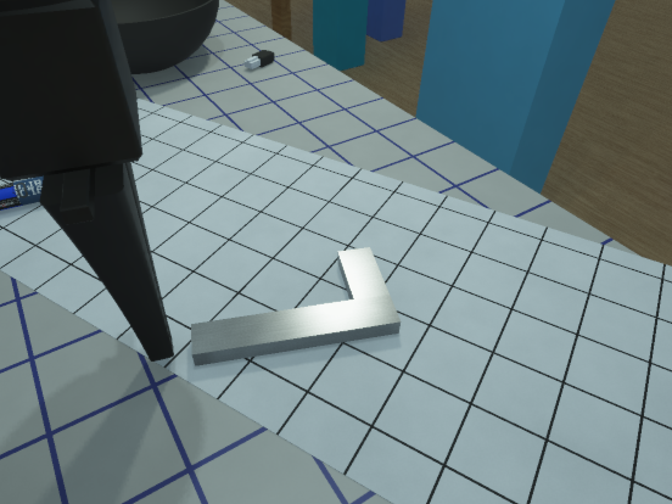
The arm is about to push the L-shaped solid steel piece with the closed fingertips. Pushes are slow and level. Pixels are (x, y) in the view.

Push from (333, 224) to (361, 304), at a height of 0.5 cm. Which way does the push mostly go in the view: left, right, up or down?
down

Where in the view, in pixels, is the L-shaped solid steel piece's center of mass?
(315, 314)

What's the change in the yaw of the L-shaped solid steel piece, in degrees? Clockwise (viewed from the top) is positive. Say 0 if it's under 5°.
27
